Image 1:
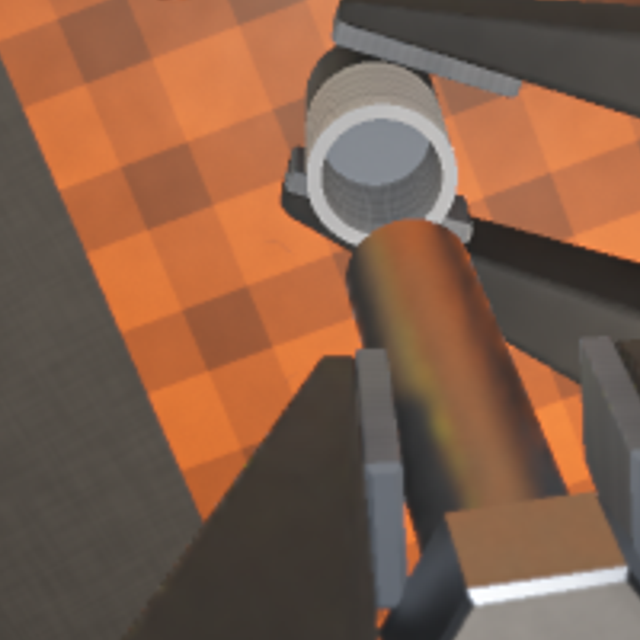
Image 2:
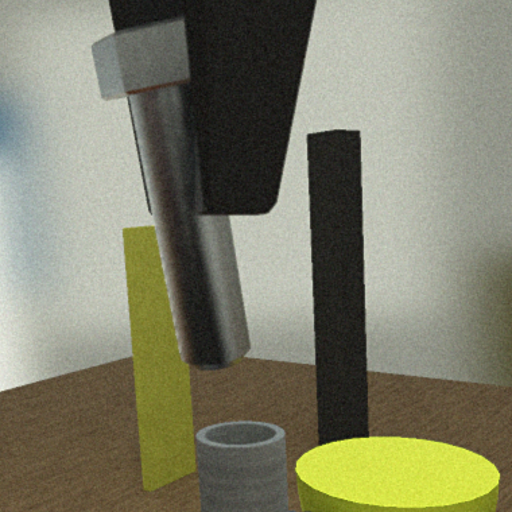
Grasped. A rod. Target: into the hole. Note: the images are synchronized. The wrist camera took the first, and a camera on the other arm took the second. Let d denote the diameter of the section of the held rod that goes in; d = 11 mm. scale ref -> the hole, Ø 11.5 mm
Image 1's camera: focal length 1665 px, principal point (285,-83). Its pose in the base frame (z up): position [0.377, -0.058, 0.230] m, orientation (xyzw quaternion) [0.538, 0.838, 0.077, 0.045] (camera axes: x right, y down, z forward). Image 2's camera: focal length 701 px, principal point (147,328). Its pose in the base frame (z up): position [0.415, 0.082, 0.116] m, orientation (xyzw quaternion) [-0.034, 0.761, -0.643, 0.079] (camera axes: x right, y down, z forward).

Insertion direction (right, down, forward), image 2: [0.07, 0.99, 0.14]
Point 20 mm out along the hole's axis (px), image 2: (233,310)
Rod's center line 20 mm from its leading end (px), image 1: (453,404)
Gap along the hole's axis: 12.8 mm
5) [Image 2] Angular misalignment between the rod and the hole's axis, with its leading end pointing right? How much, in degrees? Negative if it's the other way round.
6
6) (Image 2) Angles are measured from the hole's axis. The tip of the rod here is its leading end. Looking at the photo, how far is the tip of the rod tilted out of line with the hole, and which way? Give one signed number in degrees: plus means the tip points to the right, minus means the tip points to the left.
6°
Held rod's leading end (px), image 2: (217,360)
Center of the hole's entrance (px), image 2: (240,433)
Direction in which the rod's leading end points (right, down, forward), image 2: [0.20, 0.93, 0.30]
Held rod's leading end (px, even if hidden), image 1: (405,266)
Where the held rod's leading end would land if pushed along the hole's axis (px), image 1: (396,215)
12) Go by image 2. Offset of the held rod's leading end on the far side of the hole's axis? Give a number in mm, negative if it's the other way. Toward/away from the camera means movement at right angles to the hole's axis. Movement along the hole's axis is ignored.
-2.7
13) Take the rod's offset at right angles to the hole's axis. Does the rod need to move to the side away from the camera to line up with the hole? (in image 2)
Yes
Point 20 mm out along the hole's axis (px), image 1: (393,256)
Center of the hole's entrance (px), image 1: (381,177)
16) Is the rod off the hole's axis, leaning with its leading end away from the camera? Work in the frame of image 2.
Yes
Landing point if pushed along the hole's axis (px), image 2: (221,439)
